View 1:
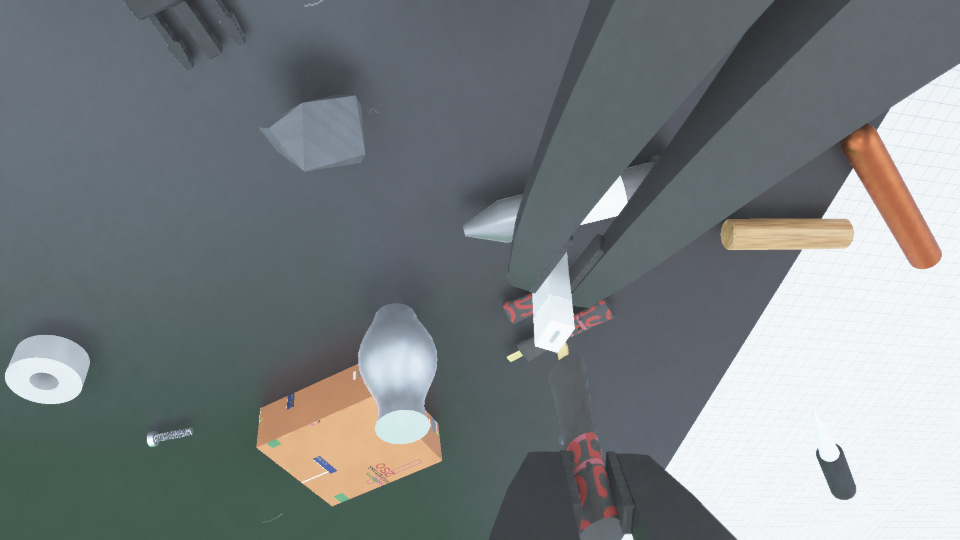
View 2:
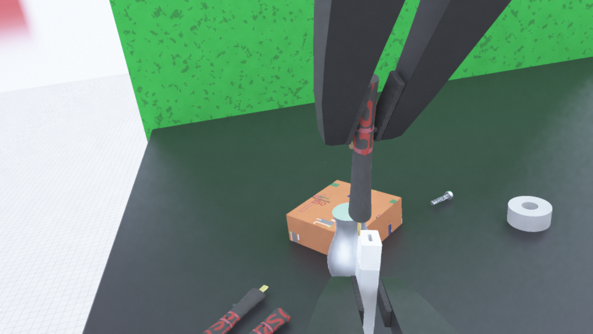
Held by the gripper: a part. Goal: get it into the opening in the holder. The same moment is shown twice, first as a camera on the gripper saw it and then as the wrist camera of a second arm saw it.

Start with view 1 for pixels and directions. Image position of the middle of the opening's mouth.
[554, 336]
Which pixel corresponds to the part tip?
[562, 348]
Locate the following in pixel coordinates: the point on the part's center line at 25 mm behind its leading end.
[576, 421]
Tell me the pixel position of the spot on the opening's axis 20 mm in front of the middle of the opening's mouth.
[559, 397]
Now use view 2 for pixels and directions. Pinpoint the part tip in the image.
[358, 232]
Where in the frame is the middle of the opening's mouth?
[370, 237]
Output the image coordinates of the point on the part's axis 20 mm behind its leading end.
[361, 182]
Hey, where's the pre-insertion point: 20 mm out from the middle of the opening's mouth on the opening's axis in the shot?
[374, 184]
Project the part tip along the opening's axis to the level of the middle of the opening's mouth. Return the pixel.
[358, 233]
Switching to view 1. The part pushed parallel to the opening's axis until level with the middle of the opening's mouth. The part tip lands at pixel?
[562, 347]
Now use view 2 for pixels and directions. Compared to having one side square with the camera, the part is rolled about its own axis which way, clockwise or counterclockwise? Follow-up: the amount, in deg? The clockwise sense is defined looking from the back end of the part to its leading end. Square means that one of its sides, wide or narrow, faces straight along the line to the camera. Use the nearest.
Can't tell exactly from this view: somewhere between 17.0° clockwise and 20.0° counterclockwise. A closer look or another angle would help.
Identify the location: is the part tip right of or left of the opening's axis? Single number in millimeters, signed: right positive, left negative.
-4
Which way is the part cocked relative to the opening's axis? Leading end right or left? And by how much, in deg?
1.5° right
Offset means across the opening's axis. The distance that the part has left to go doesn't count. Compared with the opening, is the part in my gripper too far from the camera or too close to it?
It's too far from the camera.
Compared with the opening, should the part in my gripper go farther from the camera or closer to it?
It should go closer to the camera.
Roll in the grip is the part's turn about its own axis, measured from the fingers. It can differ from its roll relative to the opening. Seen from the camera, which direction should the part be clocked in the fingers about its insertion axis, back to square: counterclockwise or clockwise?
counterclockwise
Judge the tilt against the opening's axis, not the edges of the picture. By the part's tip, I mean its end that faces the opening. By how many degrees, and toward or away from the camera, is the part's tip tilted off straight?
5.2 degrees, away from the camera.
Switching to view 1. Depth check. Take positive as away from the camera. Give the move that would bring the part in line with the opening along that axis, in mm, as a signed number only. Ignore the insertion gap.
-4
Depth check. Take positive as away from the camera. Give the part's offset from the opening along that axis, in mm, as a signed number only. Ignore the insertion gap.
+4
